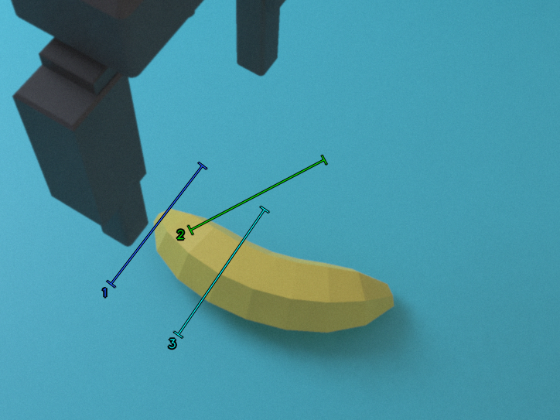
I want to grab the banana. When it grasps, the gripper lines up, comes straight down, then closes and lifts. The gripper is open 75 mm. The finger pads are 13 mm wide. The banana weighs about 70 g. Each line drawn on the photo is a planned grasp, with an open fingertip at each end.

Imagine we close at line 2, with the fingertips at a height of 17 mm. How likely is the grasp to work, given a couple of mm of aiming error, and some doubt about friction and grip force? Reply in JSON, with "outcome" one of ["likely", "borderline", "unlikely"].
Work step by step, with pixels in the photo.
Open fingertips: [190, 230] and [324, 159]
Way in: a finger hits the banana at [190, 230].
Answer: {"outcome": "unlikely"}
